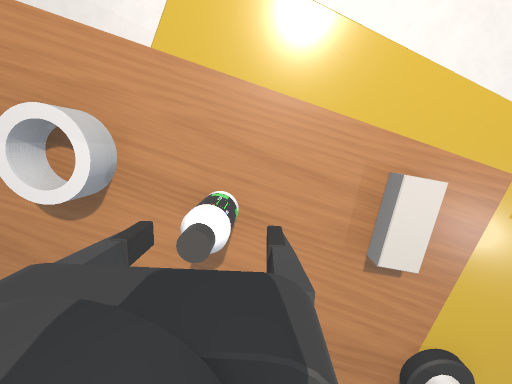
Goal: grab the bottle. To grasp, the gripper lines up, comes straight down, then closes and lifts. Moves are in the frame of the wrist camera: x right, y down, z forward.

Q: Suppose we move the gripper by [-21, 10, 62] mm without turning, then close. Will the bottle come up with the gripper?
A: Yes

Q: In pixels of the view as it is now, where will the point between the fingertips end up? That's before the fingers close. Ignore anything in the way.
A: [199, 234]

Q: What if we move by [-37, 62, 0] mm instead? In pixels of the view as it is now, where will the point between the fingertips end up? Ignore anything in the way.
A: [150, 334]

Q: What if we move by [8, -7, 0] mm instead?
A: [221, 224]
